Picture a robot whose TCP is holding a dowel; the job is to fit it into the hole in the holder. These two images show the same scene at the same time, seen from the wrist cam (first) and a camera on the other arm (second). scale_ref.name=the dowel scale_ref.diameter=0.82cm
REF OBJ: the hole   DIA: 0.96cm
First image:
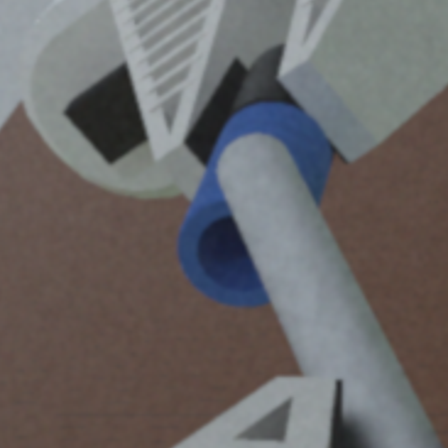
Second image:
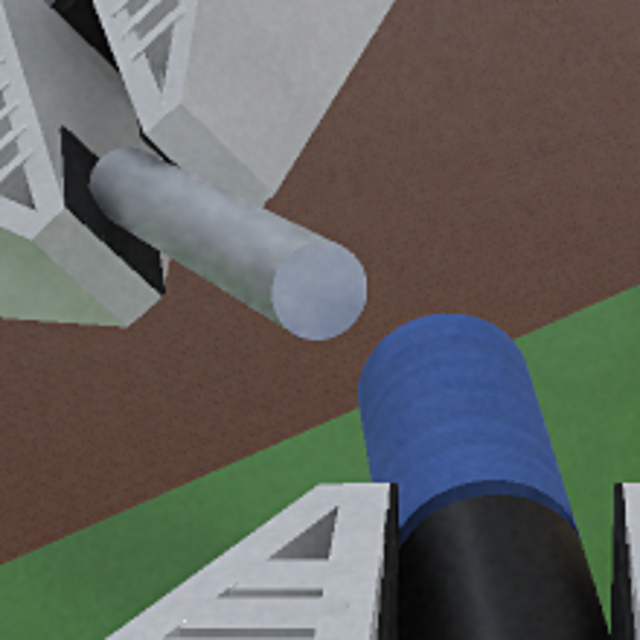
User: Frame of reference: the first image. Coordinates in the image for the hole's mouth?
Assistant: (239, 253)
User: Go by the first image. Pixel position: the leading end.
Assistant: (254, 168)
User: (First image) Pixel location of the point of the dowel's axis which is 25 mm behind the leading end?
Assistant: (307, 278)
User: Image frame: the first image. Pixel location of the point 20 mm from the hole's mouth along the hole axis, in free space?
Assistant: (207, 341)
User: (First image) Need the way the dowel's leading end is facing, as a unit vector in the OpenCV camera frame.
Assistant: [-0.26, -0.45, 0.85]
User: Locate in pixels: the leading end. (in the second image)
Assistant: (319, 291)
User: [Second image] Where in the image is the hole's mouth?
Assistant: (443, 388)
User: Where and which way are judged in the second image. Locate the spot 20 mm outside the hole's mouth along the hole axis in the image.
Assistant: (418, 283)
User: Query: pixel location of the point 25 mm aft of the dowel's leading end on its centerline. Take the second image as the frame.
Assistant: (234, 243)
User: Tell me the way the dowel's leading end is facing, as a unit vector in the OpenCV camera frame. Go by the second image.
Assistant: [0.39, 0.19, -0.90]
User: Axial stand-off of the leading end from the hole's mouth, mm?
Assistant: 3.5 mm
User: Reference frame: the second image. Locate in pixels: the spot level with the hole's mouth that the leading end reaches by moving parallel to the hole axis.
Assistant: (322, 309)
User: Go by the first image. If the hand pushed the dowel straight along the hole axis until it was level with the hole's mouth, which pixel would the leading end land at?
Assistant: (259, 155)
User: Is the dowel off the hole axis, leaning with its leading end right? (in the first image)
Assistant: no
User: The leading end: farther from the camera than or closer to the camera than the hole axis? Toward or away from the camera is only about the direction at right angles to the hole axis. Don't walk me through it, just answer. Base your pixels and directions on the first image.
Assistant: closer
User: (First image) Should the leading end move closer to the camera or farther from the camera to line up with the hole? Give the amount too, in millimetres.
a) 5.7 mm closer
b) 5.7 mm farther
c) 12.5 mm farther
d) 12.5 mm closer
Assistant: c
